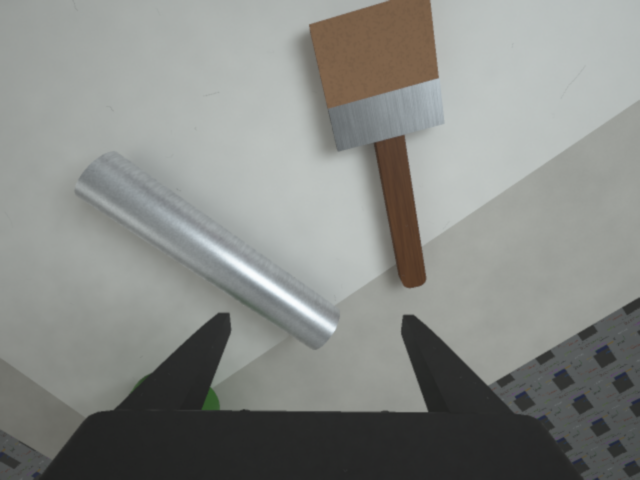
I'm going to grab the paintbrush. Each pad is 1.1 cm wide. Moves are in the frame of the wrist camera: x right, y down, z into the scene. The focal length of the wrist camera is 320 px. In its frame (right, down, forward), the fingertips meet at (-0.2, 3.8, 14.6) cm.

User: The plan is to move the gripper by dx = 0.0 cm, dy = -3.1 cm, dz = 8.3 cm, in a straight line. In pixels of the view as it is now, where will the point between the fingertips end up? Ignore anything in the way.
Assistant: (317, 248)

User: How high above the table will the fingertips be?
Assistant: 0.9 cm

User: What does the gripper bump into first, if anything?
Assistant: The solid steel rod
